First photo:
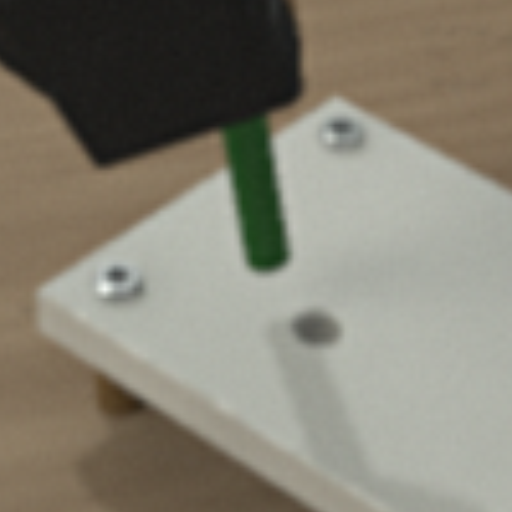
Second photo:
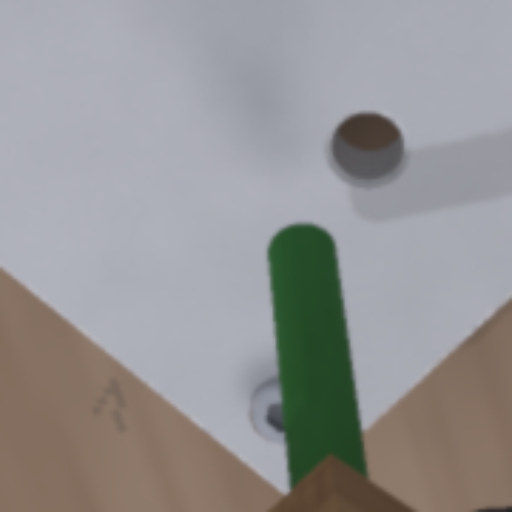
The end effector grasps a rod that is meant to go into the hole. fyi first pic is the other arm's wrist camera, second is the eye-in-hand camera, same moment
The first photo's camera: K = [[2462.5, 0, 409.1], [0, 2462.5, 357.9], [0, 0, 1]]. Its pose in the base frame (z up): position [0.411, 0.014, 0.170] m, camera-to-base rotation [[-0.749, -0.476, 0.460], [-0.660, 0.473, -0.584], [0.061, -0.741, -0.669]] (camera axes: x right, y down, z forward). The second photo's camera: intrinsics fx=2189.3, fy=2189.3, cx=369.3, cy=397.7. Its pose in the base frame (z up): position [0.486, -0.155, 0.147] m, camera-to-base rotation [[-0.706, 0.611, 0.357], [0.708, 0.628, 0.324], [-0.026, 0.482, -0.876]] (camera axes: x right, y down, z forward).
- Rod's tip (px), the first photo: [267, 256]
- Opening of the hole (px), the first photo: [319, 327]
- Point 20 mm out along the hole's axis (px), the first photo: [327, 160]
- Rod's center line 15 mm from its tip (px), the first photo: [248, 143]
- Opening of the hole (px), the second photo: [367, 148]
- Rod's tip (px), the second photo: [301, 252]
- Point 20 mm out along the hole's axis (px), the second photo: [358, 282]
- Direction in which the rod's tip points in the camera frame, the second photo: [-0.09, -0.60, 0.80]
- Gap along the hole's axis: 5 mm
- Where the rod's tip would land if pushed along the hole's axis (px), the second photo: [306, 218]
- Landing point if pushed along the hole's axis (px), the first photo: [266, 299]
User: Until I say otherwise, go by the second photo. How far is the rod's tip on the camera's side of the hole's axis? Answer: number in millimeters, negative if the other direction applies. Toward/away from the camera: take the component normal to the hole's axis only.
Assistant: -5
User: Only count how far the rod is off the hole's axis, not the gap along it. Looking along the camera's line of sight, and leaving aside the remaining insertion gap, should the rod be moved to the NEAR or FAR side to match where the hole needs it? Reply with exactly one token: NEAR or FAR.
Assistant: NEAR
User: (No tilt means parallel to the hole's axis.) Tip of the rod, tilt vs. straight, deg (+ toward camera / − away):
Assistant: 8°
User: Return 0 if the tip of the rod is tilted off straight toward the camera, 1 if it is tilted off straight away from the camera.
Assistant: 0
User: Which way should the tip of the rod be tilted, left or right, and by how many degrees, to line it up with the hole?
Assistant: Right, 7 degrees
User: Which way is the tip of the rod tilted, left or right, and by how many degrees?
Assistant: Left, 7 degrees
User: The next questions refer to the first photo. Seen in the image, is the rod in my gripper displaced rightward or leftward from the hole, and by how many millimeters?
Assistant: Leftward, 5 mm
